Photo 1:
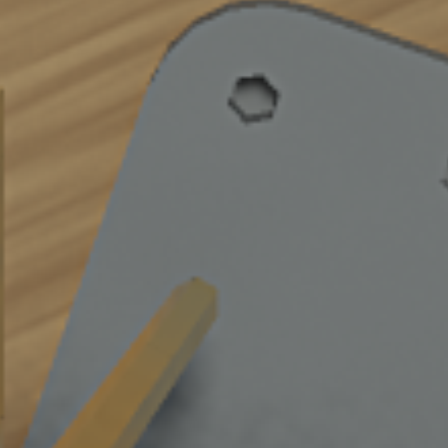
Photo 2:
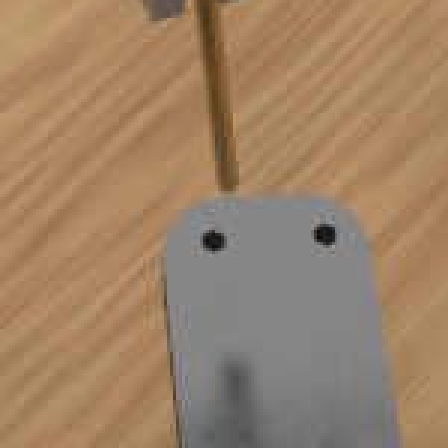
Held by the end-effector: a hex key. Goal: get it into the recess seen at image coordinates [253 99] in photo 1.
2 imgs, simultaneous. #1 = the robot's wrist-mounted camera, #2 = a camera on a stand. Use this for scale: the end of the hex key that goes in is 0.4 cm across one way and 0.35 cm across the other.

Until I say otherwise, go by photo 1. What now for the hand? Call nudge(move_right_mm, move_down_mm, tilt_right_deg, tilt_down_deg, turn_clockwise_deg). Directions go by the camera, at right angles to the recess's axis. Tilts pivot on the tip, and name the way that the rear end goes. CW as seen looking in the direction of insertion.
nudge(4.0, -10.4, 7, 1, 19)
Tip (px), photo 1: (197,300)
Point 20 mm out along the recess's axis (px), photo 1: (250,135)
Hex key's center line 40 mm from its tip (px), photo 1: (102,434)
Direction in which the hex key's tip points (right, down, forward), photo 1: [0.23, 0.03, 0.97]
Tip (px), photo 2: (227,184)
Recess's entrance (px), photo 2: (213,241)
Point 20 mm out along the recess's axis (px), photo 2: (218,181)
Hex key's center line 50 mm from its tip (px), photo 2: (208,18)
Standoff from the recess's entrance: 36.5 mm
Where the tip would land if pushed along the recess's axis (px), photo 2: (217,293)
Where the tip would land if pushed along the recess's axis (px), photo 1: (211,209)
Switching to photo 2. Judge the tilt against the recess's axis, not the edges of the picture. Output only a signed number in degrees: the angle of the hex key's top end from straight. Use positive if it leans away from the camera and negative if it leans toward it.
-2.5
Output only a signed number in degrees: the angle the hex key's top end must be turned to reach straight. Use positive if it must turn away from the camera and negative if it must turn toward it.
2.5
